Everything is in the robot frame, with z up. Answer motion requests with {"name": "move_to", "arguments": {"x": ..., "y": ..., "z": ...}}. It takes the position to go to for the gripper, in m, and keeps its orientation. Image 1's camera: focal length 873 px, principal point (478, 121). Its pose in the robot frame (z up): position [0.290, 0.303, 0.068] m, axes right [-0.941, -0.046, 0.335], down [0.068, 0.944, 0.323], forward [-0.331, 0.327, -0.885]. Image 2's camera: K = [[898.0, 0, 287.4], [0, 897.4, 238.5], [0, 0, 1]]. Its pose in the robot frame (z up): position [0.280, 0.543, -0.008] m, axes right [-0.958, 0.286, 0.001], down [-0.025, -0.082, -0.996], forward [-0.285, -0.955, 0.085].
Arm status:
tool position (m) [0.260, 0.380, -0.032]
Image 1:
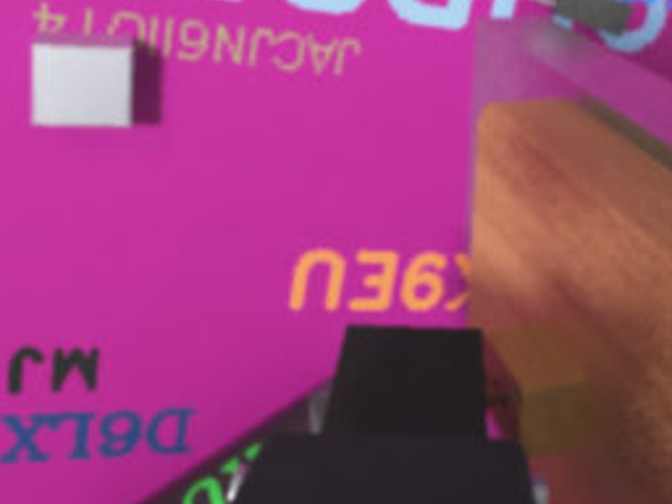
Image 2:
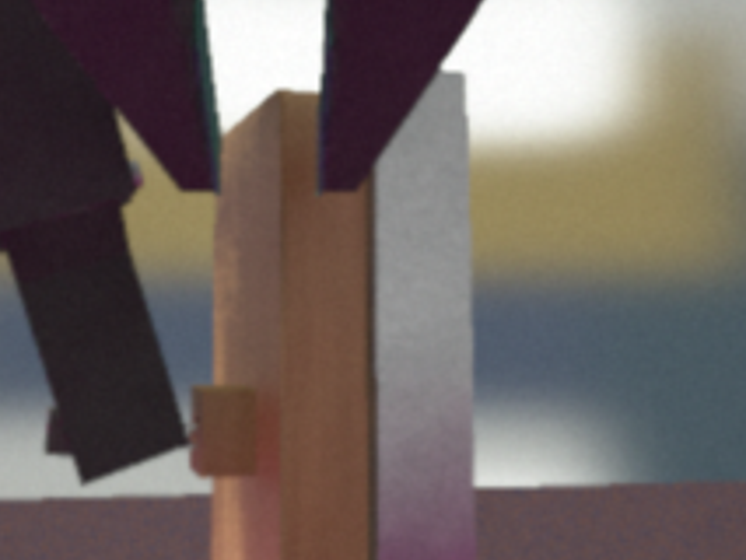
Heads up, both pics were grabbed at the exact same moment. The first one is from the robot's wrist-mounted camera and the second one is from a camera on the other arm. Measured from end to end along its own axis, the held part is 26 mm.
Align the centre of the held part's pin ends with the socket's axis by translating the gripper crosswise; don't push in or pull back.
{"name": "move_to", "arguments": {"x": 0.260, "y": 0.380, "z": -0.031}}
